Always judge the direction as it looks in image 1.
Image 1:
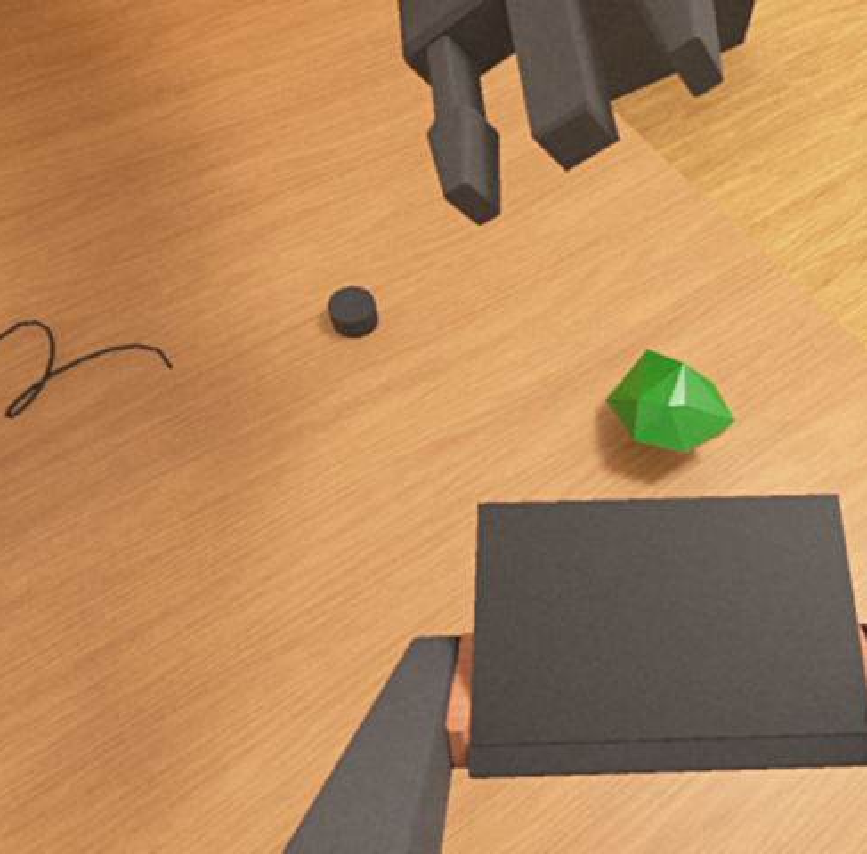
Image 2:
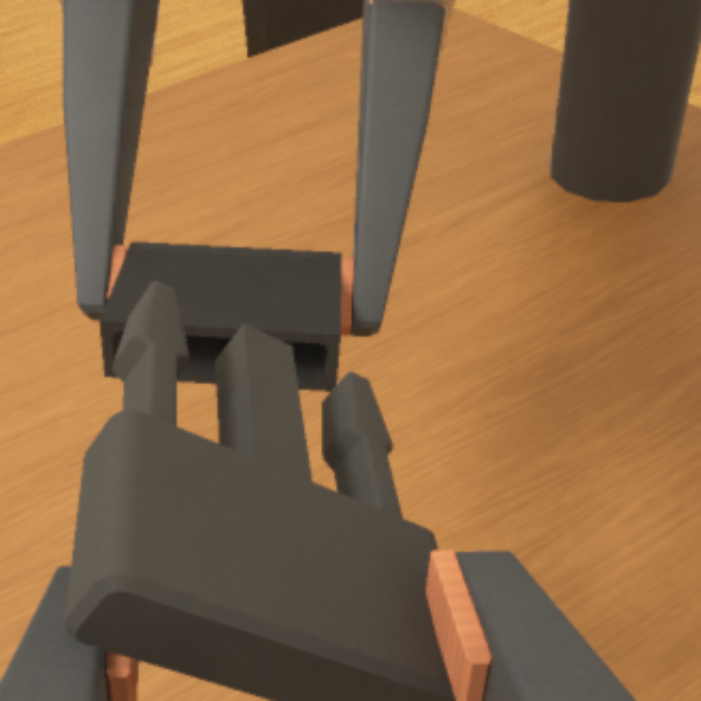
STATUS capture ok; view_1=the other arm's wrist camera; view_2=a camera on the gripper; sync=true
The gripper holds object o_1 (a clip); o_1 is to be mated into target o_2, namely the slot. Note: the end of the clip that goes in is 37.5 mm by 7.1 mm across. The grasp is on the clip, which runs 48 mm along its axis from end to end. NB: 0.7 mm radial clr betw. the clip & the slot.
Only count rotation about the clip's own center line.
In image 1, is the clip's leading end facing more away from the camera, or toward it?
Toward
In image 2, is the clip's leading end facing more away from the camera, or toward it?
Away
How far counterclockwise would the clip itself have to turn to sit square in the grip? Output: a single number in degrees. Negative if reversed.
-31
